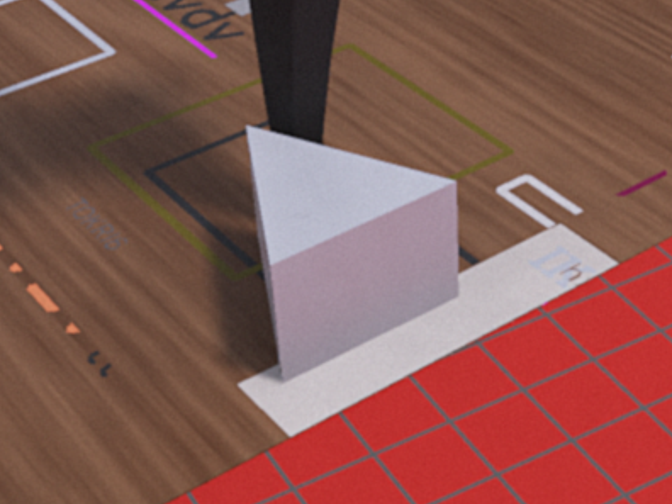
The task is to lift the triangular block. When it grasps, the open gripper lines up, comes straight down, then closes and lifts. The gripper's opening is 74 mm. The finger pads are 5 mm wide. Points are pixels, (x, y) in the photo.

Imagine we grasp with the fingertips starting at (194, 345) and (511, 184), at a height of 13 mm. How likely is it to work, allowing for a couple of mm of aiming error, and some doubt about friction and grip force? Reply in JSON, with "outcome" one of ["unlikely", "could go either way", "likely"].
{"outcome": "could go either way"}
